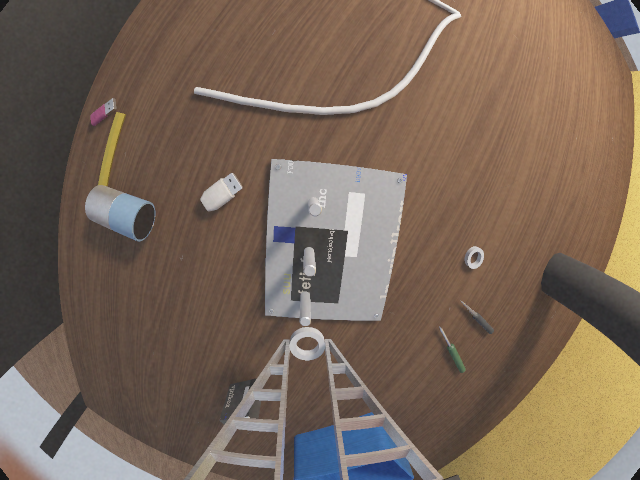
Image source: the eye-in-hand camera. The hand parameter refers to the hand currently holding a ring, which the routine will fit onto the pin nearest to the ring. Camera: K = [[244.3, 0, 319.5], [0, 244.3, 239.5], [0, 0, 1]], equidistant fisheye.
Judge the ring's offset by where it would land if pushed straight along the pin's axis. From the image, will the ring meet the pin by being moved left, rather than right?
Yes
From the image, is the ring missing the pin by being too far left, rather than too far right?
No
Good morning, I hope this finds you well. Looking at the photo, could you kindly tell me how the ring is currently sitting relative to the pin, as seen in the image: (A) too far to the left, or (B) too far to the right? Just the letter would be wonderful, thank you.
B
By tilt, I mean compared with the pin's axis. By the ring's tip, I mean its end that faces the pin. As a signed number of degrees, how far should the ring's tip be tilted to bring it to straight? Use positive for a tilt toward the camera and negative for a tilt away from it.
+6°
